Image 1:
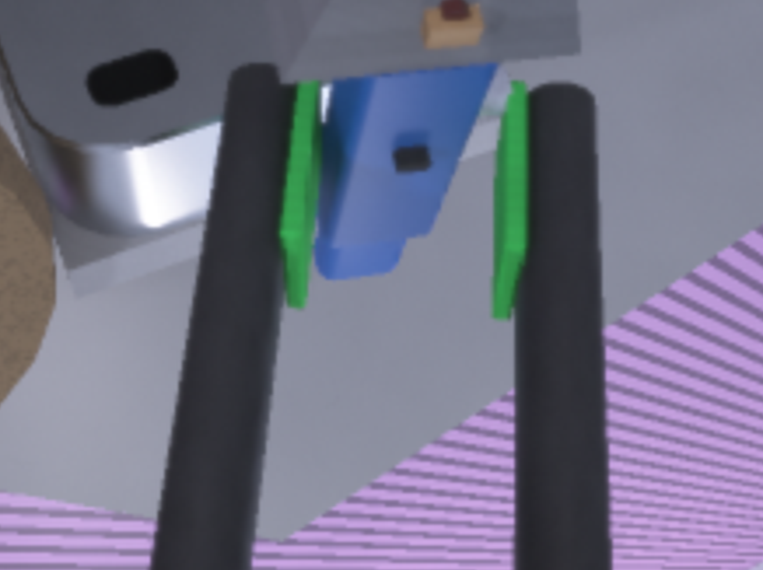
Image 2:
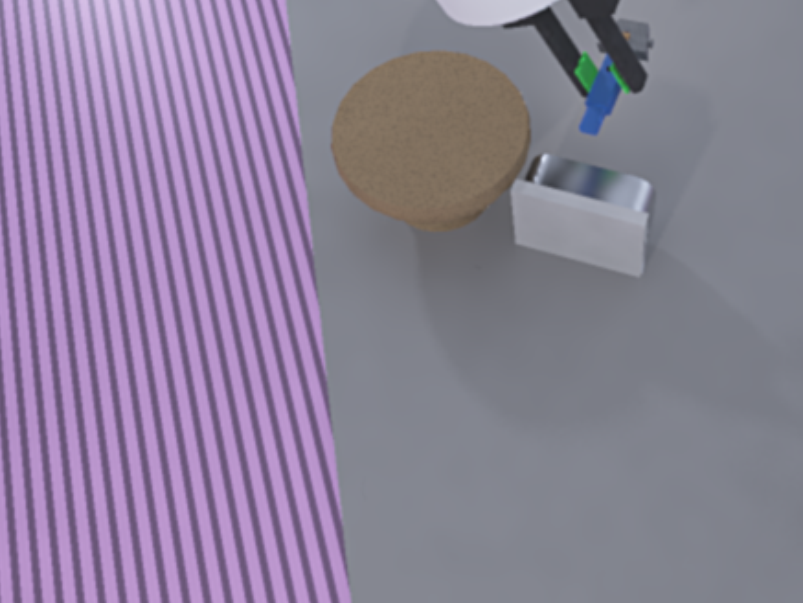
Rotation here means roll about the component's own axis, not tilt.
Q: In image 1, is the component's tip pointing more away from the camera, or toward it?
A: Away
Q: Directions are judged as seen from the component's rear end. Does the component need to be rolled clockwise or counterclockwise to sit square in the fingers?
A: Clockwise
